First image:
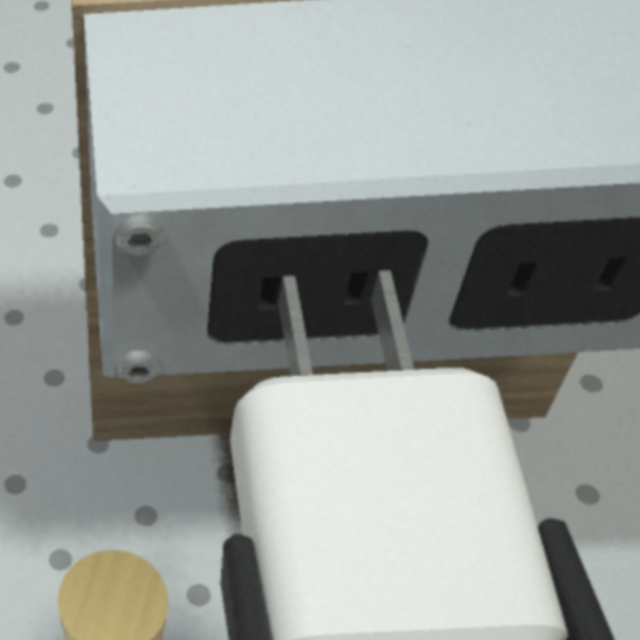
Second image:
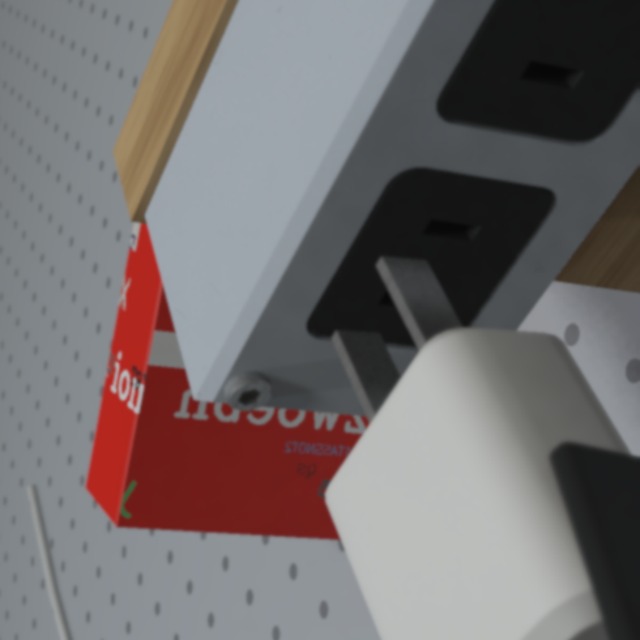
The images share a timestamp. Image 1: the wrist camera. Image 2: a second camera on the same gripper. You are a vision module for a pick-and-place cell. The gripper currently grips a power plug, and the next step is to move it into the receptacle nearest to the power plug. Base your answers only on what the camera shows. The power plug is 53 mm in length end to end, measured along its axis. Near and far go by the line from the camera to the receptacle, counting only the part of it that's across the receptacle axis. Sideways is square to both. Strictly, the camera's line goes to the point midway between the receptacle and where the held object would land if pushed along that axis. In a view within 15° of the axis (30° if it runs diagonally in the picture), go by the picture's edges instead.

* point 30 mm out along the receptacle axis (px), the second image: (513,448)
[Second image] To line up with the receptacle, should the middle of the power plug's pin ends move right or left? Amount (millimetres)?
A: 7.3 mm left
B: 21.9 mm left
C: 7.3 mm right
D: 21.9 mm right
C
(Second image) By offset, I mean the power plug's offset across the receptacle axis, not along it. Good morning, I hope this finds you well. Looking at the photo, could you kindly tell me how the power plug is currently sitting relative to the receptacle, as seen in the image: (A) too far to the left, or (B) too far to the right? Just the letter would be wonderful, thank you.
A
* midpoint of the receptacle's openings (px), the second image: (428,266)
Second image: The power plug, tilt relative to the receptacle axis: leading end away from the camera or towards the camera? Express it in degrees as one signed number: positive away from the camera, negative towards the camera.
-3
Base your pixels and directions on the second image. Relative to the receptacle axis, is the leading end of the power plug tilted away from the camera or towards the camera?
towards
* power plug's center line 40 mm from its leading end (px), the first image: (389,562)
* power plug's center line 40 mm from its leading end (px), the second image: (514,575)
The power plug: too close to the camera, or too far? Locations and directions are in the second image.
Too close
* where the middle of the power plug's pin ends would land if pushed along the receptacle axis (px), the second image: (358,255)
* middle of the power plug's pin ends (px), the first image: (332,285)
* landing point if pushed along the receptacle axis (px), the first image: (323,243)
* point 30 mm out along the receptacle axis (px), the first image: (350,467)
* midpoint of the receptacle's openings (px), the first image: (312,290)
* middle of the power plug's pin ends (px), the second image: (376,298)
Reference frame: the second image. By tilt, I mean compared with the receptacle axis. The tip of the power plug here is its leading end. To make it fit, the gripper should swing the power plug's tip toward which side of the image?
Right
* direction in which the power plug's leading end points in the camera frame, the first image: [-0.03, -0.83, 0.56]
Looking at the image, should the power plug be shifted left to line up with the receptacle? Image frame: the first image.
Yes
